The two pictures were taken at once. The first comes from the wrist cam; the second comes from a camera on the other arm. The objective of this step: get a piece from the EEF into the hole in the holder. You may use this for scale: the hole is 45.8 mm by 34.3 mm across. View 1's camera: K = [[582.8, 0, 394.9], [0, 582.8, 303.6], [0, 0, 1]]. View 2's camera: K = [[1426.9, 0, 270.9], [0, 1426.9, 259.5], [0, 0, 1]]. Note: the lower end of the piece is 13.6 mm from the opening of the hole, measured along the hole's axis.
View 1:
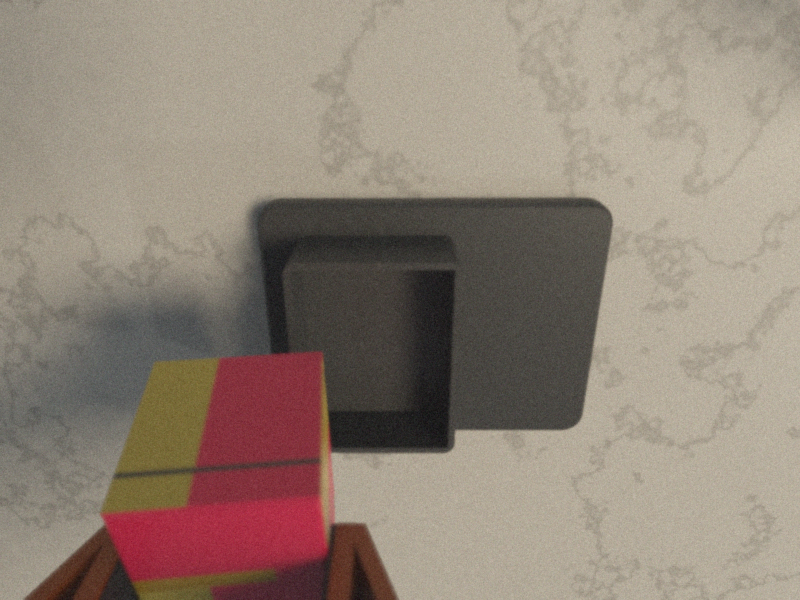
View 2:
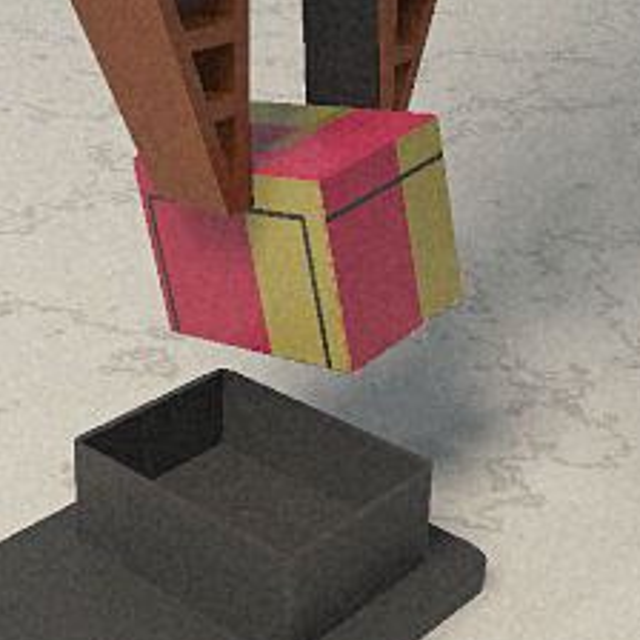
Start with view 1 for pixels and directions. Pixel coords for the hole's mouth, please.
(374, 365)
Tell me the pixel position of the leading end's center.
(254, 431)
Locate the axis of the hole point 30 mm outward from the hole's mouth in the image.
(367, 453)
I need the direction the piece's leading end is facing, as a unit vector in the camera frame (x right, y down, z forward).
[-0.10, -0.57, 0.82]
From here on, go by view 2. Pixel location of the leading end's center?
(315, 317)
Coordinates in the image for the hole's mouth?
(251, 453)
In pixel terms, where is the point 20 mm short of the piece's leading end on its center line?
(295, 211)
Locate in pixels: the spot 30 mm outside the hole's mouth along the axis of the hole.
(255, 287)
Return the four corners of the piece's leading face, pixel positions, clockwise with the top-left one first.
(177, 333), (284, 270), (457, 301), (352, 374)
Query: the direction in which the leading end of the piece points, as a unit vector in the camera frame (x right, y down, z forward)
[0.18, 0.91, 0.36]
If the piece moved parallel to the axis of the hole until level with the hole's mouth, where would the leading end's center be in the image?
(312, 385)
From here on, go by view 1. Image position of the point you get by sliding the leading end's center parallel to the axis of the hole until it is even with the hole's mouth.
(268, 395)
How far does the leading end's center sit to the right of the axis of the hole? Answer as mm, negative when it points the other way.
-21.9
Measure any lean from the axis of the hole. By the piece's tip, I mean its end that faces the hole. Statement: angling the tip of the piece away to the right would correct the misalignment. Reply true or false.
true
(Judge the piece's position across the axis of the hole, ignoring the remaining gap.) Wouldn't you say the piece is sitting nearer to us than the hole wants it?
No
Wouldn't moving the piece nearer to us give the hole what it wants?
Yes
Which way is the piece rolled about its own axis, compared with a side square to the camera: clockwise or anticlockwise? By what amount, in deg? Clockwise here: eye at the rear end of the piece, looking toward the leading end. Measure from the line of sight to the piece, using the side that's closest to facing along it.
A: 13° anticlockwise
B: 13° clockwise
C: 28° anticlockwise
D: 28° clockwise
A
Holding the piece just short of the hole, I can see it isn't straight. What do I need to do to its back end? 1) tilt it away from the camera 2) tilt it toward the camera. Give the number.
2
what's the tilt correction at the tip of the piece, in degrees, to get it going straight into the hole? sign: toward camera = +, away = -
-8°
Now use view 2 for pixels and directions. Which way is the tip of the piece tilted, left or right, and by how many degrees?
Right, 12 degrees
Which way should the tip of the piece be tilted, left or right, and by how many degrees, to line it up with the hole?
Left, 12 degrees
